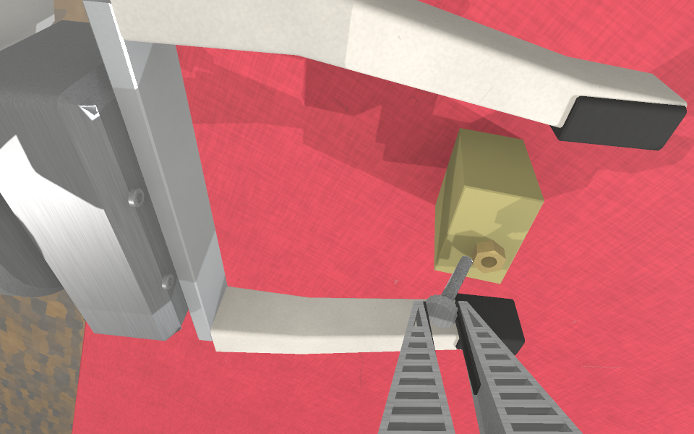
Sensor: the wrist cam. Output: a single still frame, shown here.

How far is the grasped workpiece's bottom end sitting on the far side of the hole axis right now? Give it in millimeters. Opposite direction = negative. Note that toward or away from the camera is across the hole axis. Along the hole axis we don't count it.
-2.6
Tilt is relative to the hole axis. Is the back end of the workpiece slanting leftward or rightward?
It slants leftward.
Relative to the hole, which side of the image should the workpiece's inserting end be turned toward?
Left
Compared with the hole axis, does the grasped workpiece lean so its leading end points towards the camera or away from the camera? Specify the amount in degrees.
Away, 6°
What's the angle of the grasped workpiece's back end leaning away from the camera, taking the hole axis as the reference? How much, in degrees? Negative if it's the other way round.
-6
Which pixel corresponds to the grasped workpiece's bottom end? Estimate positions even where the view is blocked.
(466, 260)
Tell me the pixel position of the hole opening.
(488, 262)
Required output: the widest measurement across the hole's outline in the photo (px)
16 px
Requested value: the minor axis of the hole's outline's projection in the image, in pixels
11 px
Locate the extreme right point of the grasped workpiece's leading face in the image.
(472, 261)
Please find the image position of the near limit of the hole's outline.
(488, 256)
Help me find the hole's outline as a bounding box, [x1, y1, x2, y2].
[480, 256, 496, 267]
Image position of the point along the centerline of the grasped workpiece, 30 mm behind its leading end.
(440, 310)
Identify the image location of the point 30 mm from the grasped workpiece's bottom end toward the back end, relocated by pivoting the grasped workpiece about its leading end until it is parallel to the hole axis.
(471, 319)
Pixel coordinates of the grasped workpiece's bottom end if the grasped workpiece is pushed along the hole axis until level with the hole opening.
(466, 258)
